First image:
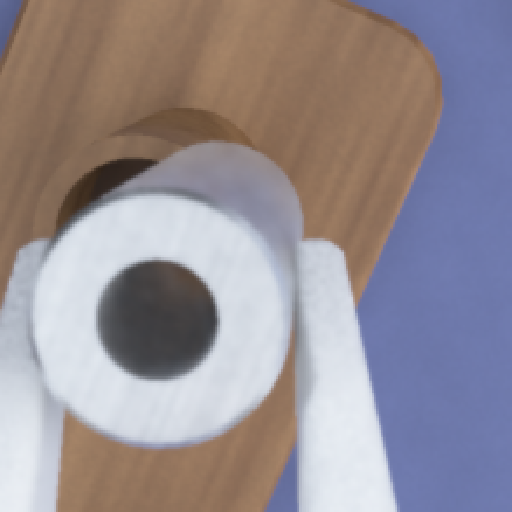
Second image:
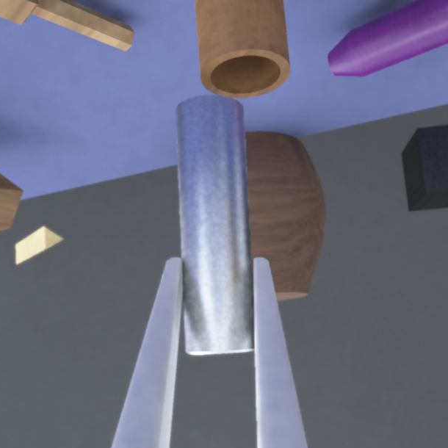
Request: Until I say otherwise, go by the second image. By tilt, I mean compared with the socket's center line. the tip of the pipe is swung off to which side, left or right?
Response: right
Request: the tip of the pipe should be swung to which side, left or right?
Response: left
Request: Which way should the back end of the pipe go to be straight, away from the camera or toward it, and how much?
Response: Toward the camera, 2.0 degrees.
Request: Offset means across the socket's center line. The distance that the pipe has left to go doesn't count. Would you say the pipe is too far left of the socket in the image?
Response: Yes
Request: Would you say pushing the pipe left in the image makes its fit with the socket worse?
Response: Yes
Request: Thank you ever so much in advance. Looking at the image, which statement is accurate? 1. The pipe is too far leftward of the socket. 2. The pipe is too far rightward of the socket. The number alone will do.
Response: 1
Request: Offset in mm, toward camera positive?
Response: -2.1 mm
